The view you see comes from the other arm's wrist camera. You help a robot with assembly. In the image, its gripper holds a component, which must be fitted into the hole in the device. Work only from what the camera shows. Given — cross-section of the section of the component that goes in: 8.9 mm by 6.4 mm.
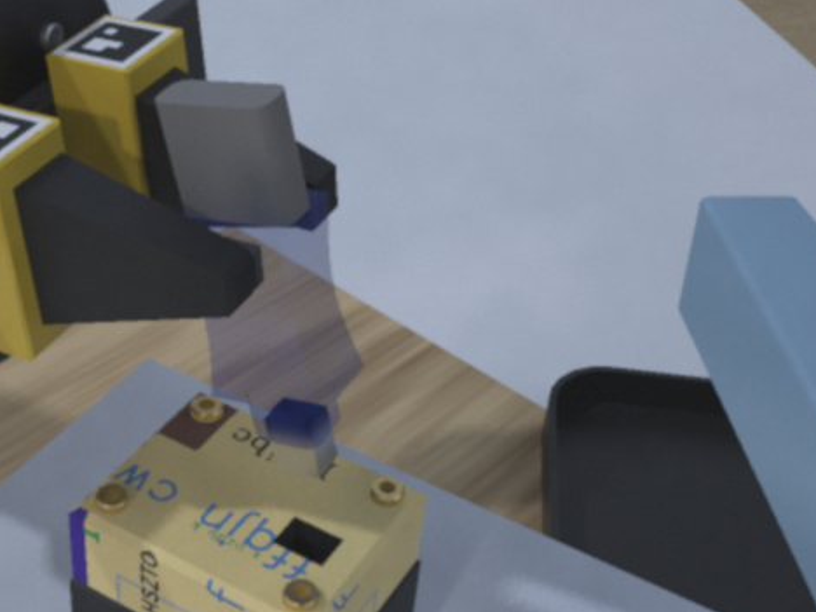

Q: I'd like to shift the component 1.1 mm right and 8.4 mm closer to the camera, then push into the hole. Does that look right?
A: No. Tilt the component's back end 14° right and 4° closer to the camera, pivoting on its bottom. Then make that move, and slide it straight in.
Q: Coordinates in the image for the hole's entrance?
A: [308, 541]
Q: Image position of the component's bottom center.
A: [307, 462]
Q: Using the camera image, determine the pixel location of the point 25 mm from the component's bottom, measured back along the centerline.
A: [278, 344]
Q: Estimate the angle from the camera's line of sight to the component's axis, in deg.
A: 52
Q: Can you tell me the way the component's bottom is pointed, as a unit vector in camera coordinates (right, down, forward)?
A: [0.21, 0.83, 0.51]
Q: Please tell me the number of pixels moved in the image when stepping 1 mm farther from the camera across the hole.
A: 4.2
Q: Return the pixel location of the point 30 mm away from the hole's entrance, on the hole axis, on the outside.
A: [317, 409]
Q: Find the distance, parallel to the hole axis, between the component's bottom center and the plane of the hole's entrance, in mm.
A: 10.4 mm
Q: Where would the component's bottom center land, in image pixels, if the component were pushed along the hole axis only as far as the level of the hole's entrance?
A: [304, 505]
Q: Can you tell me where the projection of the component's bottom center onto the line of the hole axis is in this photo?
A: [311, 497]
